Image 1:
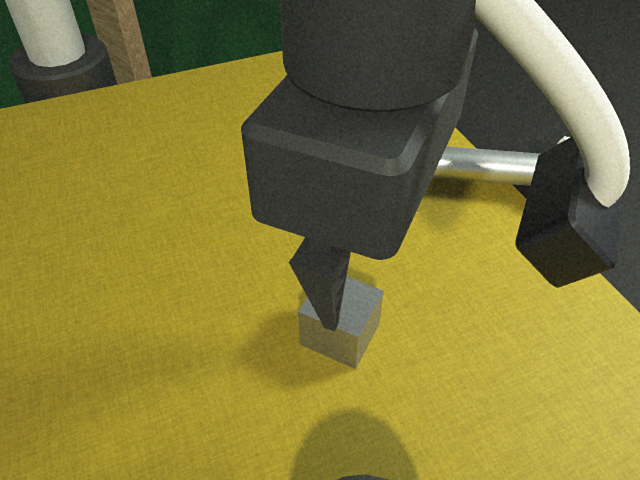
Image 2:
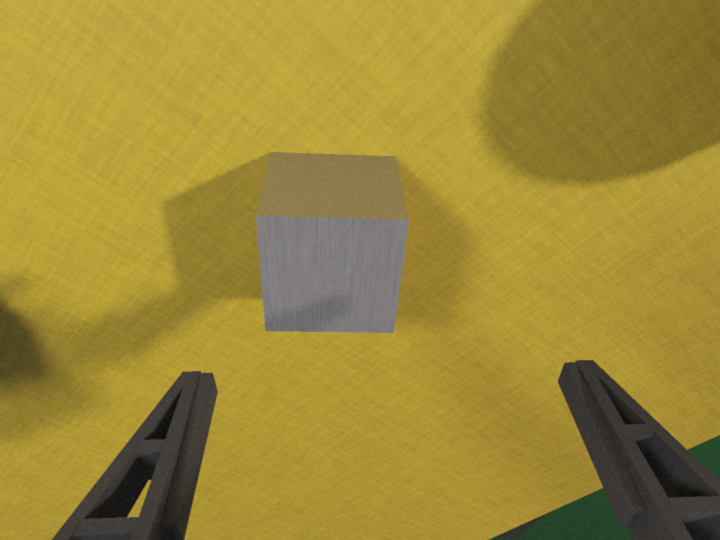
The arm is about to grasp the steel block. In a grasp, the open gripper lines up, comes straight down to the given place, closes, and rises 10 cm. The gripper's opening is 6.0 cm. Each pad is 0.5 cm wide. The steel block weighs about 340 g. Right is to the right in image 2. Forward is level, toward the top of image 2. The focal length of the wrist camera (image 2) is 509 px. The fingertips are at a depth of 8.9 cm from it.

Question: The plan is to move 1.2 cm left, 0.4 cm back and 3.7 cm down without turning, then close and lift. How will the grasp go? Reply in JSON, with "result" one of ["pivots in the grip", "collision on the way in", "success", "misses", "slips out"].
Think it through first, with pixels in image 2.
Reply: Open fingertips: (195, 270) and (449, 264)
Their height above the table: 3.8 cm
Way in: clear.
Between the pads: nothing. They close 0.4 cm short of it.
Answer: {"result": "misses"}

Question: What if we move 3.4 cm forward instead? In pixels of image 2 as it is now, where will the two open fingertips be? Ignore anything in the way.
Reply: (170, 211) and (621, 202)

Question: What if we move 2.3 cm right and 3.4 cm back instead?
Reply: (349, 480) and (625, 470)

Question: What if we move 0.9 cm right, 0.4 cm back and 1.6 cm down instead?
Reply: (280, 332) and (572, 325)

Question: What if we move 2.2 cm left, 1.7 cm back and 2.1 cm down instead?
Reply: (147, 359) and (412, 351)

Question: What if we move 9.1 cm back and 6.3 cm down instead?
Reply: (288, 407) and (445, 402)

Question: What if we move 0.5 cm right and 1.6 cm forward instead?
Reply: (233, 309) and (619, 299)
